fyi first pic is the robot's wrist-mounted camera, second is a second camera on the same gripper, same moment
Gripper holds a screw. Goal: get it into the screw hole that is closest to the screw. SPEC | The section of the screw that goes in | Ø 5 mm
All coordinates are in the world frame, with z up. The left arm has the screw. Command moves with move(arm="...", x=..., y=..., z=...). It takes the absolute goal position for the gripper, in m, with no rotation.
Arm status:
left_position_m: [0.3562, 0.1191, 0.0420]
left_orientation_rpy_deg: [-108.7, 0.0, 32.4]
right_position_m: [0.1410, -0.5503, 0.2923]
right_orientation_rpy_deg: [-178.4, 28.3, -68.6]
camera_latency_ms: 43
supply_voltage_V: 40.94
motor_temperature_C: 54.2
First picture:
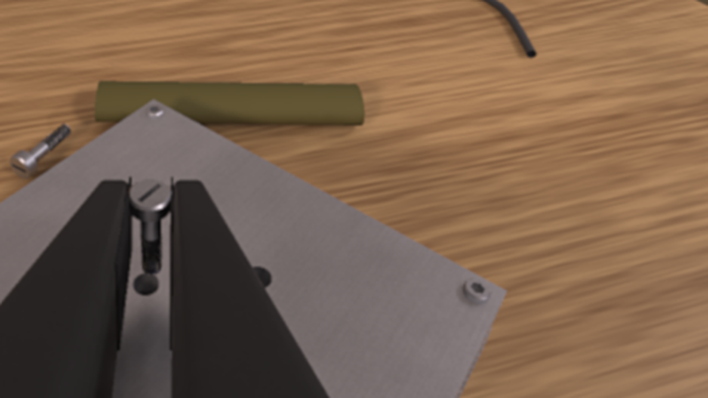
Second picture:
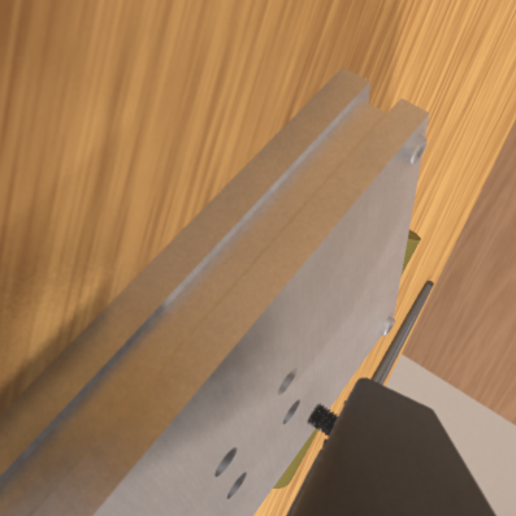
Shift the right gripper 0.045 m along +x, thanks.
move(arm="right", x=0.1860, y=-0.5503, z=0.2923)
